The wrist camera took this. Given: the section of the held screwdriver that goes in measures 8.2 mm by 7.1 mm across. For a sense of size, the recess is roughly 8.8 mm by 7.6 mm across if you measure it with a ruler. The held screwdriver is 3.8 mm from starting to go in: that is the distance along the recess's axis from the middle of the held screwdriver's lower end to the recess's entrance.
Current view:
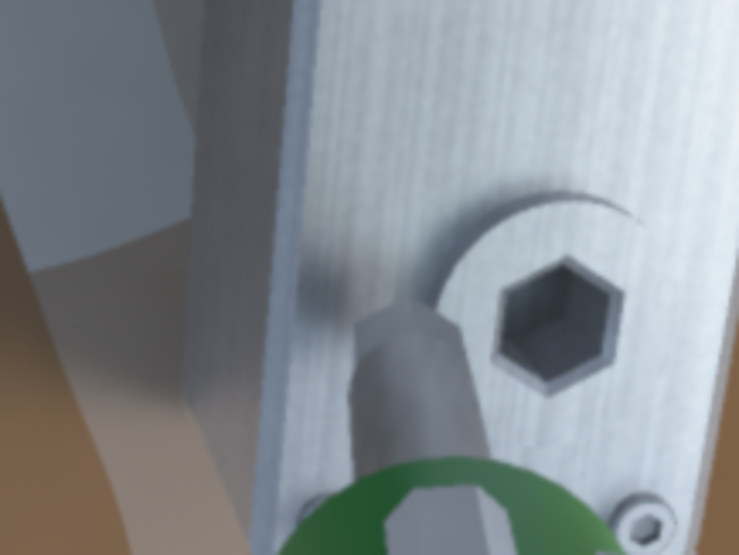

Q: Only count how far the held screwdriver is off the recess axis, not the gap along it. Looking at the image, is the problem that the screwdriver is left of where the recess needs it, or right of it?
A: It's left of it.
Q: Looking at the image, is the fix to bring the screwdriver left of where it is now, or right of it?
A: The fix is to bring it right.
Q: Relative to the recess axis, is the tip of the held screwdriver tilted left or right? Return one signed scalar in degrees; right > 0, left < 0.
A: 11
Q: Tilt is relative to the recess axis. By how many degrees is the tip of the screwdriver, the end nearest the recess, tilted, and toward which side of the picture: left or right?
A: 11° to the right
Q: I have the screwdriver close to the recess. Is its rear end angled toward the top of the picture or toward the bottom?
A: Top
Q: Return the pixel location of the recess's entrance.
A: [557, 327]
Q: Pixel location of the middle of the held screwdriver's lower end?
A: [405, 352]
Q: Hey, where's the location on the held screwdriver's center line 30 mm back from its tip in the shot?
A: [427, 502]
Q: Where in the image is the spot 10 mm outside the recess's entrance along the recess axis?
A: [600, 374]
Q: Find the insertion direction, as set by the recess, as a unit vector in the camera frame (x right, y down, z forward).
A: [-0.13, -0.47, 0.87]
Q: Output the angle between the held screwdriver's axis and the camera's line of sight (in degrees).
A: 17°
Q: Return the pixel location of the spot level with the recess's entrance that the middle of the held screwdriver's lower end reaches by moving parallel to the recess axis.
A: [392, 334]
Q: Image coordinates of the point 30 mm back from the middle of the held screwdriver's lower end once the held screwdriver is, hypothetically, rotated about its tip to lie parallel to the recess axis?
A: [524, 520]
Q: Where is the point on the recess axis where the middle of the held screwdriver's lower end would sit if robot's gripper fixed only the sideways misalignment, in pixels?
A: [573, 344]
